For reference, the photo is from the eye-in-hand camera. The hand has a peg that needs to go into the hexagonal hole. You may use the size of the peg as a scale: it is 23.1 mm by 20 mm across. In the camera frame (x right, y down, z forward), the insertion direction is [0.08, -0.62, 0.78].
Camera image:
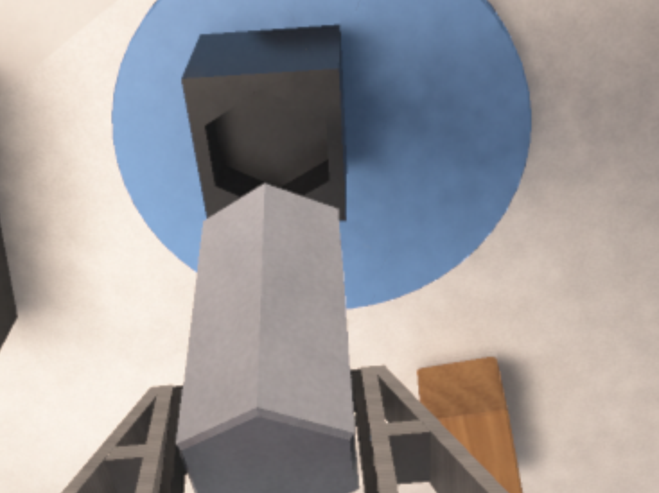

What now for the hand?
Tilt the peg's rear end 4.7° left and 5.5° toward the camera, pivoting on its tip. Shift the peg 3.5 mm left and 5.7 mm away from the camera. Then push it straight in.
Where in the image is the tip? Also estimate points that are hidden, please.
[274, 242]
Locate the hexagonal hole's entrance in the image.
[268, 153]
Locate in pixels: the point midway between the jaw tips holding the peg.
[269, 392]
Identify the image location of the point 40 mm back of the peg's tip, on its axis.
[270, 467]
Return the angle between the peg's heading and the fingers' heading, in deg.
6.9°
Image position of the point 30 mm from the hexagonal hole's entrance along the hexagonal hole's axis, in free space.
[252, 241]
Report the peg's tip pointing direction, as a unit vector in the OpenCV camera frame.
[0.01, -0.71, 0.71]
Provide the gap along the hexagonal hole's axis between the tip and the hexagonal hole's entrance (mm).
37.4 mm
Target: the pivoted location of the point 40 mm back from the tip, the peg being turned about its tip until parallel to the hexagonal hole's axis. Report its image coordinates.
[246, 444]
